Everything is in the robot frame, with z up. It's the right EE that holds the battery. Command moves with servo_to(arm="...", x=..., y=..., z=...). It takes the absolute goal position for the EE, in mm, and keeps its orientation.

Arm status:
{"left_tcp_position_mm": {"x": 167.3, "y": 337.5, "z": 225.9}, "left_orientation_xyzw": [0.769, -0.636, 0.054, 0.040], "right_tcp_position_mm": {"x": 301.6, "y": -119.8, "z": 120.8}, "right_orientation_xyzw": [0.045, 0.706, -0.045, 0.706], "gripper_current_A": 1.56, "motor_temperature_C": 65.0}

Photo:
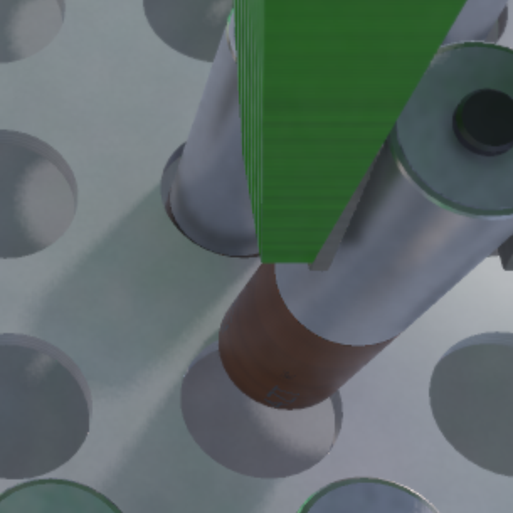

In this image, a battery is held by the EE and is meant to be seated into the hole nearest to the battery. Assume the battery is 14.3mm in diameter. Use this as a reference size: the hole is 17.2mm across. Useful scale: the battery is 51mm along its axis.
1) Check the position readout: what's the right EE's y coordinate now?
-119.8

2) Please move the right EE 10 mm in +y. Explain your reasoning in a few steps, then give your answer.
Now at {"x": 301.6, "y": -119.8, "z": 120.8}
Move by {"x": 0.0, "y": 10.0, "z": 0.0}
x: 301.6 + 0.0 = 301.6
y: -119.8 + 10.0 = -109.8
z: 120.8 + 0.0 = 120.8
=> servo_to(arm="right", x=301.6, y=-109.8, z=120.8)
